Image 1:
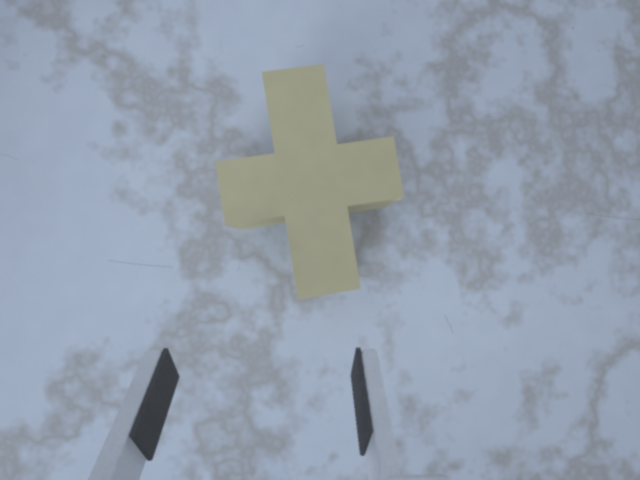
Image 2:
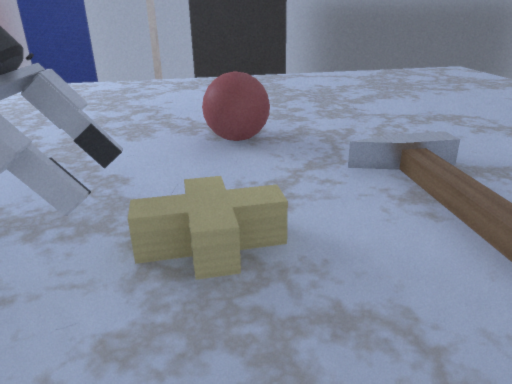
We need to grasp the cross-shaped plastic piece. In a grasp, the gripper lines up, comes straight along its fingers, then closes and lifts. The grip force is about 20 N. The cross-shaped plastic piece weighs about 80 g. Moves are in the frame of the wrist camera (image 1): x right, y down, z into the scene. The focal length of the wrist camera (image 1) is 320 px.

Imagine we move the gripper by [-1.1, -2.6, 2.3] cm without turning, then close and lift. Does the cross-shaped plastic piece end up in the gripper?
No

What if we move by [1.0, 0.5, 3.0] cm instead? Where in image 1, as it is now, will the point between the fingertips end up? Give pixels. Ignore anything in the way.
[299, 346]

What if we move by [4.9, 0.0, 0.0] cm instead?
[408, 361]
